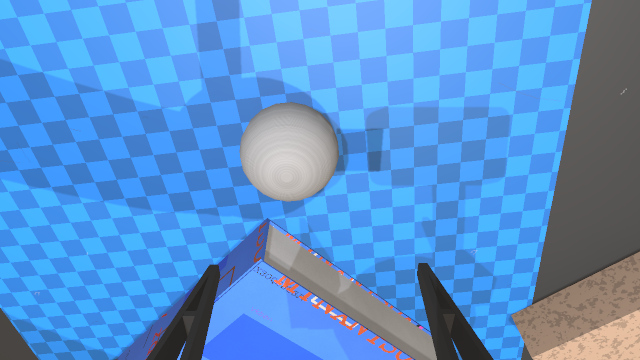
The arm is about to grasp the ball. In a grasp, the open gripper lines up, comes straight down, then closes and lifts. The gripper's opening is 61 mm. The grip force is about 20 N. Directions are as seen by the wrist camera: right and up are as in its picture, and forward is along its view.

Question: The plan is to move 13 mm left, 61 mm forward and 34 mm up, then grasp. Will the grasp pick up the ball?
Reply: Yes
